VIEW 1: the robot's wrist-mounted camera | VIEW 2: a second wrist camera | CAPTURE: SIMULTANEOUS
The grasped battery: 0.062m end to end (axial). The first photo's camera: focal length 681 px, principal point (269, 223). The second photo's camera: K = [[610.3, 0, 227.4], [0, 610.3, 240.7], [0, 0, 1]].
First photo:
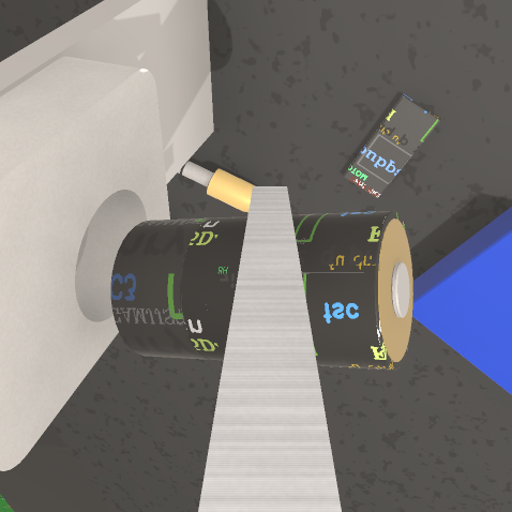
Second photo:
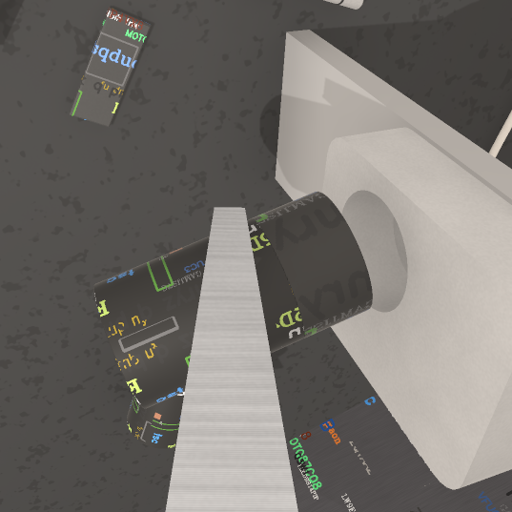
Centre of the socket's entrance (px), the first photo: (114, 255)
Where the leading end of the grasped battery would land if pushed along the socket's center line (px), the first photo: (111, 277)
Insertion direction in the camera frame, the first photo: [-0.94, -0.21, 0.27]
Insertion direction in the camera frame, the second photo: [0.94, -0.19, 0.29]
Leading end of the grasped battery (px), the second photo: (341, 250)
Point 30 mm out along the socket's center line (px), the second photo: (268, 274)
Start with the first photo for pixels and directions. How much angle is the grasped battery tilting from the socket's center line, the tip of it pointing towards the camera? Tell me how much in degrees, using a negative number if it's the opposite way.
-10
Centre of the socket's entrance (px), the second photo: (370, 251)
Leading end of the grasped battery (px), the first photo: (151, 287)
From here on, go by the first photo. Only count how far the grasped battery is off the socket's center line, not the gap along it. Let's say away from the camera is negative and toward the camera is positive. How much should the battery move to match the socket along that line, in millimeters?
+1.7 mm
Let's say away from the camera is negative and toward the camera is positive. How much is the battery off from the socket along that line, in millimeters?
-1.7 mm
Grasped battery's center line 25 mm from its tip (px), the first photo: (242, 288)
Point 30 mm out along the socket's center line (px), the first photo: (225, 283)
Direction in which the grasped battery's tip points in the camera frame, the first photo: [-0.91, 0.03, 0.41]
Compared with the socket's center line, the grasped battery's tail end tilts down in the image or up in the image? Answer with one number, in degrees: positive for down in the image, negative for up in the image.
-12
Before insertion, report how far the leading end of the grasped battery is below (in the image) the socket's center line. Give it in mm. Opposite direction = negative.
+5.3
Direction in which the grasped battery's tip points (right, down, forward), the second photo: [0.92, -0.39, 0.10]
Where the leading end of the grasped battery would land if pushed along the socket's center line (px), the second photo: (378, 242)
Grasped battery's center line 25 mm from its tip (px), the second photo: (252, 288)
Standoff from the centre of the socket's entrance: 11.1 mm
